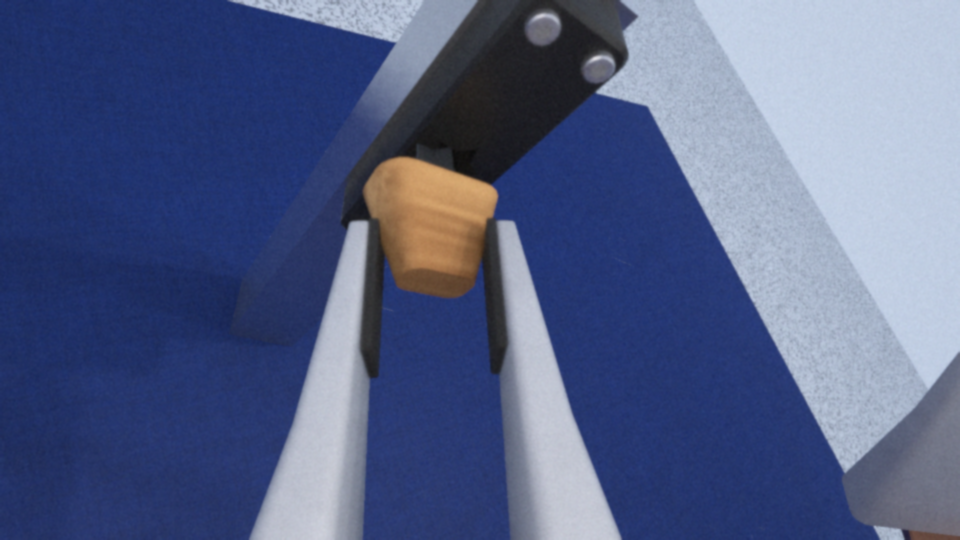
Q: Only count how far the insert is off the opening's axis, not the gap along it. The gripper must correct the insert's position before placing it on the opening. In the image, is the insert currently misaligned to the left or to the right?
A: To the left

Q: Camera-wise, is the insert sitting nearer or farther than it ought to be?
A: nearer

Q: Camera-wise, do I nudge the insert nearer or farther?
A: farther

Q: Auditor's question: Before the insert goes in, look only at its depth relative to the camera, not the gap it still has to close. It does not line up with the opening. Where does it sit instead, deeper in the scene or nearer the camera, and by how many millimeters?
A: Nearer the camera, 2 mm

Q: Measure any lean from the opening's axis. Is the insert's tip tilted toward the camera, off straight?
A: Yes.

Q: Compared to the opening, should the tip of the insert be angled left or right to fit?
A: Right.

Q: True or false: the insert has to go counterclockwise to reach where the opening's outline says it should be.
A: False.

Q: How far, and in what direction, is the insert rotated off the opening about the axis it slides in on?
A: 3.9 degrees counterclockwise

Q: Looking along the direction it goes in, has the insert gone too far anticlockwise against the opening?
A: Yes
